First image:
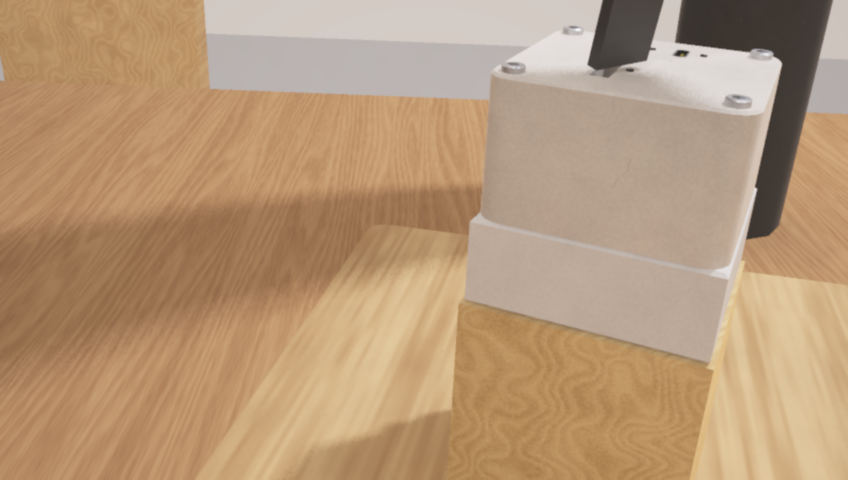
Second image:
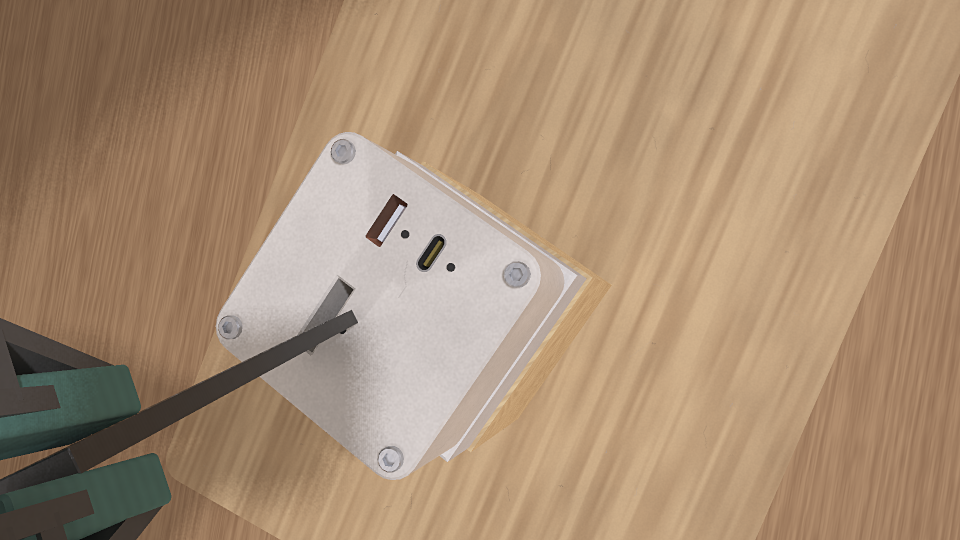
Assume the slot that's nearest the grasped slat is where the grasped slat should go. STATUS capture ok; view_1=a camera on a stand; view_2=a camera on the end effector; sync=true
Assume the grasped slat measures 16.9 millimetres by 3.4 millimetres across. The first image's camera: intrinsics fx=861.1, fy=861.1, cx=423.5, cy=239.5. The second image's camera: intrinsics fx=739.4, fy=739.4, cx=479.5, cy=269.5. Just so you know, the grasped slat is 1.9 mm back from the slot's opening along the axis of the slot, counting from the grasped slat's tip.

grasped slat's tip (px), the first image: [617, 63]
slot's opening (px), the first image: [606, 67]
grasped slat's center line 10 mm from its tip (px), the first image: [627, 23]
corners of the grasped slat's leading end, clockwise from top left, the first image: [586, 65], [637, 56], [646, 61], [596, 71]
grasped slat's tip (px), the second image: [325, 330]
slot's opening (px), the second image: [324, 315]
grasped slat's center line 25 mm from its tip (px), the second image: [273, 356]
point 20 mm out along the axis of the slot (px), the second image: [280, 316]
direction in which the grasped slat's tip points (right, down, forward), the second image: [0.21, -0.13, 0.97]
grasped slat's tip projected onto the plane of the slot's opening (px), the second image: [328, 329]
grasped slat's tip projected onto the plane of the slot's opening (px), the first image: [616, 71]
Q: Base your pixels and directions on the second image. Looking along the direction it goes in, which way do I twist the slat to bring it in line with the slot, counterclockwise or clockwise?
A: Twist it 31° counterclockwise.
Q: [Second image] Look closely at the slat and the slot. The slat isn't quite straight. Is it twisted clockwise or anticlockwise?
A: clockwise
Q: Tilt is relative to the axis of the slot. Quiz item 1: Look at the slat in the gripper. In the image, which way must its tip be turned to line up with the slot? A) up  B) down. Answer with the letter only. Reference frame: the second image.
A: B
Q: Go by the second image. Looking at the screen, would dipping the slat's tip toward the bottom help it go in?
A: Yes
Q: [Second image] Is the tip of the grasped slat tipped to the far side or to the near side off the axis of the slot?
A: far side
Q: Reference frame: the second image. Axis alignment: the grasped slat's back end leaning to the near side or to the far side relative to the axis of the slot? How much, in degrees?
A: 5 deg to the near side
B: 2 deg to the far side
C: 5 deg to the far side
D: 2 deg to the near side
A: D
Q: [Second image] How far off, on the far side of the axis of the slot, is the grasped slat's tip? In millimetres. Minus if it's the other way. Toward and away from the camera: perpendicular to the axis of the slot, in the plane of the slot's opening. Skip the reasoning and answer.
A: -1.1
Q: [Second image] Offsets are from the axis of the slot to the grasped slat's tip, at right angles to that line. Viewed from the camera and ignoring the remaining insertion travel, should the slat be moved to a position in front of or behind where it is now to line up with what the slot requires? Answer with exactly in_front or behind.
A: behind
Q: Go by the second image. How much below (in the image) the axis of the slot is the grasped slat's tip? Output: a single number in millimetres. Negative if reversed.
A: 3.5
